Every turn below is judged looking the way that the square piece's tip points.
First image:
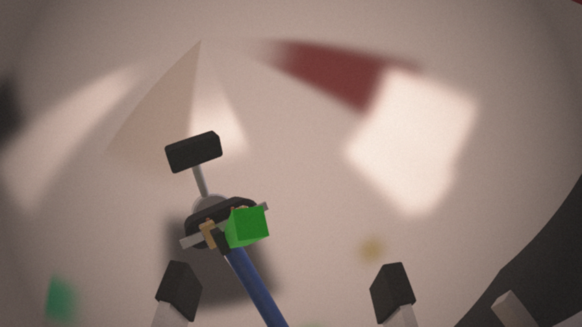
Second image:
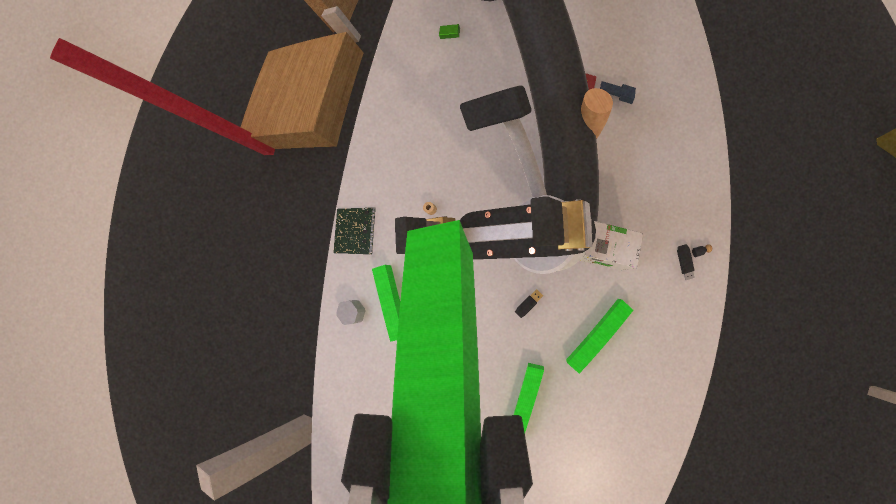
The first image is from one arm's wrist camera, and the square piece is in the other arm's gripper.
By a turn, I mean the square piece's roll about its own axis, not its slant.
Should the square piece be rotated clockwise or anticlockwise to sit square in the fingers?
clockwise
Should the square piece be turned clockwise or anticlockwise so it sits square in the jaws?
clockwise
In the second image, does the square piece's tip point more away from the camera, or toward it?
away
